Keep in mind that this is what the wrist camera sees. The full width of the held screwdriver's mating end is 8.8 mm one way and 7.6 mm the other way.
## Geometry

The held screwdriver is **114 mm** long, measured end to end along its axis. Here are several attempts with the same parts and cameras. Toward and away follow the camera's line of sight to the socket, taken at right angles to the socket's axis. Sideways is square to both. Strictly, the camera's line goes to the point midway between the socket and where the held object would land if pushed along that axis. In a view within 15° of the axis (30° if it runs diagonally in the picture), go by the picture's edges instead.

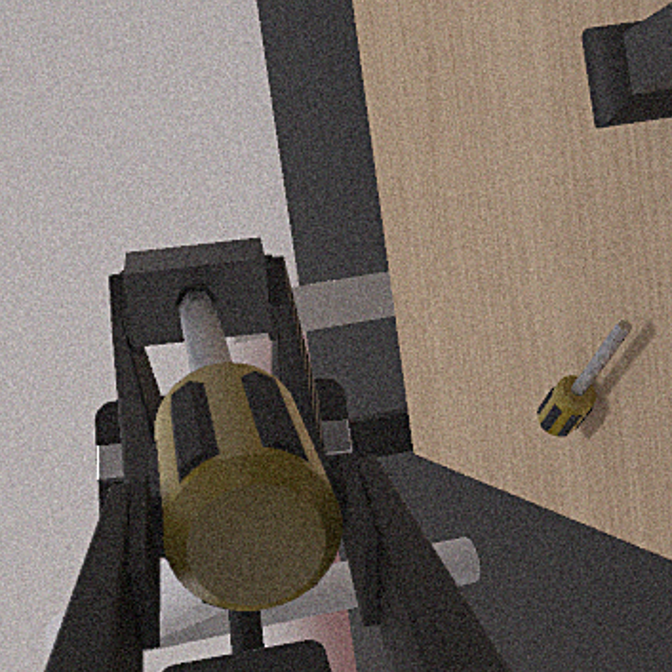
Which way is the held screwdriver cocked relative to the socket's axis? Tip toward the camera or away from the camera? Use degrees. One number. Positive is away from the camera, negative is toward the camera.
5
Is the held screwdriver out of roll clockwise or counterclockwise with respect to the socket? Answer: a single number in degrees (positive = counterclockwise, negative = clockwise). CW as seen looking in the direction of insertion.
-6
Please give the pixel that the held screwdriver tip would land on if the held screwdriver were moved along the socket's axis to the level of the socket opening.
[196, 303]
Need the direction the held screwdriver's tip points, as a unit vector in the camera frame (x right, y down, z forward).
[-0.09, -0.41, 0.91]
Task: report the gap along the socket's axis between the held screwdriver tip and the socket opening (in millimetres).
2.1 mm

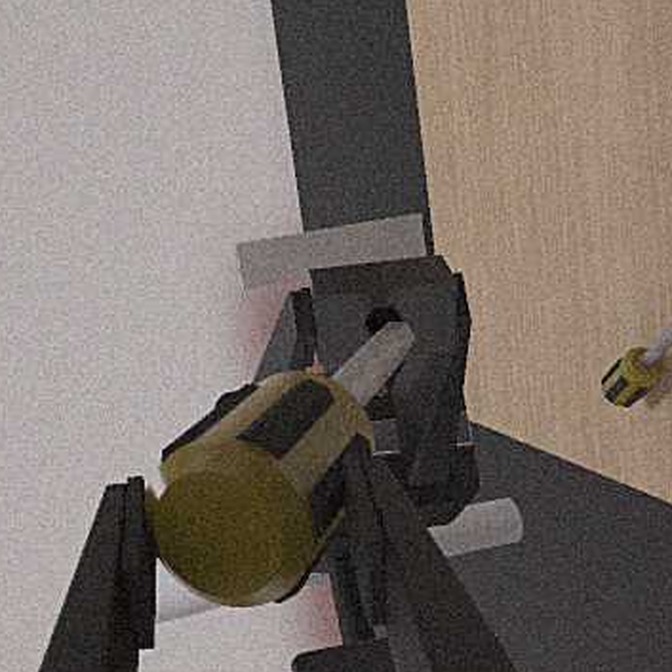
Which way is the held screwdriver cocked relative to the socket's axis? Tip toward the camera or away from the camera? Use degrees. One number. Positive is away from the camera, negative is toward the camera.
22
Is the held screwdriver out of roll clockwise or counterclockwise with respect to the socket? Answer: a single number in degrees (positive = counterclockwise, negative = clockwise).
0
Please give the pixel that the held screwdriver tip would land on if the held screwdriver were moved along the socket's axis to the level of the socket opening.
[389, 316]
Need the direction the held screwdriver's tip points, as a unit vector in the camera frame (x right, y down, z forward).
[0.38, -0.33, 0.87]
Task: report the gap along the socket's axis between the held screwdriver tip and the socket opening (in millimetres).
11.0 mm
